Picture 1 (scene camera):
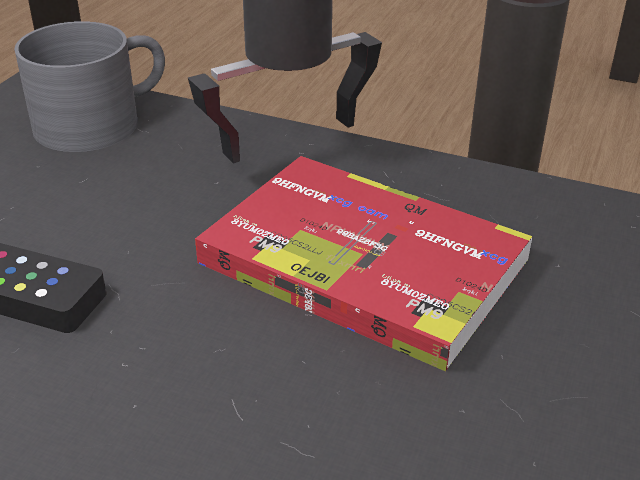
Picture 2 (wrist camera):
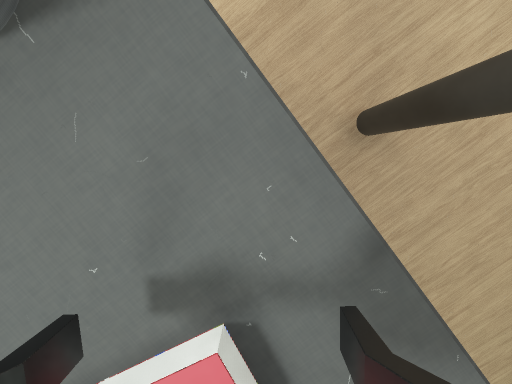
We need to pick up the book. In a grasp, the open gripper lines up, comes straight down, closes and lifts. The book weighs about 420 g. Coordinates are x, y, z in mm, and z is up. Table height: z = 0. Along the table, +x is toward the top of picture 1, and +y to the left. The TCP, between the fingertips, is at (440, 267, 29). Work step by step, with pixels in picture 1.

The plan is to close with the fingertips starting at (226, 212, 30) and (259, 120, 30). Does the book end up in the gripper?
Open fingertips: (372, 321) and (517, 286)
Their height above the table: 30 mm
Way in: clear.
Between the pads: nothing. They close 9 mm short of it.
Answer: No
